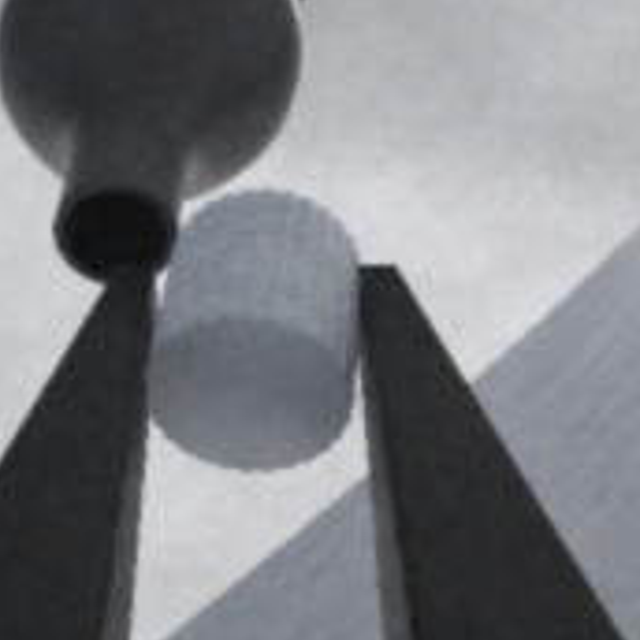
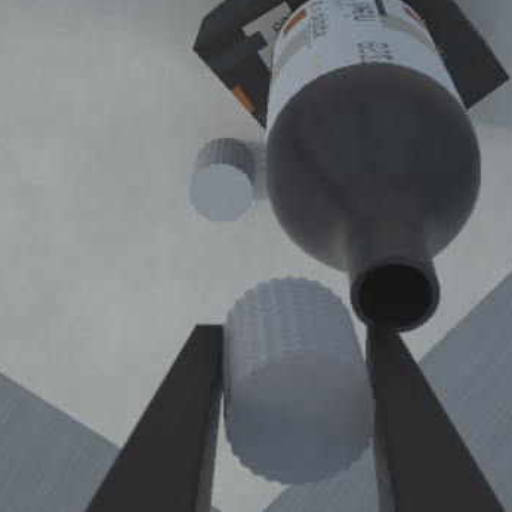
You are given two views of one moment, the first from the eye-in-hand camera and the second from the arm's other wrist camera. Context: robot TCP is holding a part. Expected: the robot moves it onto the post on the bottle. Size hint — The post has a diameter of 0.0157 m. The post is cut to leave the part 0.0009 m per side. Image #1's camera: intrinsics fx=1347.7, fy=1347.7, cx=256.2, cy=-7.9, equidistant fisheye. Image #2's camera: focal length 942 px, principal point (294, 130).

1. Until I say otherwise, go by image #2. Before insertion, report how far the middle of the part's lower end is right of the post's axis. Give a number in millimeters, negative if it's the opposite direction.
-18.7
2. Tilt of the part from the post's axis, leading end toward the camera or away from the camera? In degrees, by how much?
Away, 3°
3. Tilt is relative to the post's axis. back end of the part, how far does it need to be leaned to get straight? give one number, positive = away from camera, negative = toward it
+3°
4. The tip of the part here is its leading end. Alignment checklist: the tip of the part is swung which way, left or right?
left
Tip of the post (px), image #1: (115, 235)
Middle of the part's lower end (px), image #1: (266, 266)
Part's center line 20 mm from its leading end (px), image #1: (250, 379)
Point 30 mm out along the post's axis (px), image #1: (89, 386)
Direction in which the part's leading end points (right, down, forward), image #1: [0.09, -0.42, 0.90]
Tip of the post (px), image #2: (395, 296)
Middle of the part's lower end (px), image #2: (287, 336)
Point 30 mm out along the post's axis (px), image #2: (416, 408)
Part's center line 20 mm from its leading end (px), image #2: (299, 408)
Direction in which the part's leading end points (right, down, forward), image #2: [-0.09, -0.31, 0.94]
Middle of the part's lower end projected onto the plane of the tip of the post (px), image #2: (288, 305)
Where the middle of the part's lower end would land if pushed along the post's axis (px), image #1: (266, 224)
